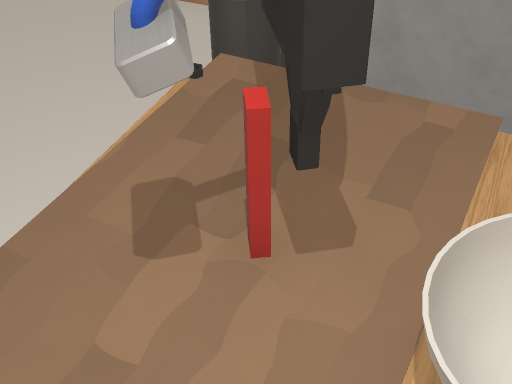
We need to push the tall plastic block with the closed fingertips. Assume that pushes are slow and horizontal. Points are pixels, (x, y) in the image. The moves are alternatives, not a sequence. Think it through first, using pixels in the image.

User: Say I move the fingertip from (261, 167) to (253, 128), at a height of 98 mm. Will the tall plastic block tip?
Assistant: Center of mass: (257, 178)
The push is 98 mm up, and the edge of the base is 12 mm past the center of mass.
Tipping takes table friction over about 0.1, and most tables have more.
Answer: Yes.

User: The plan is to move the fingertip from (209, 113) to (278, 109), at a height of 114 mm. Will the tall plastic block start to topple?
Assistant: Center of mass: (257, 178)
The push is 114 mm up, and the edge of the base is 7 mm past the center of mass.
Tipping takes table friction over about 0.1, and most tables have more.
Answer: Yes
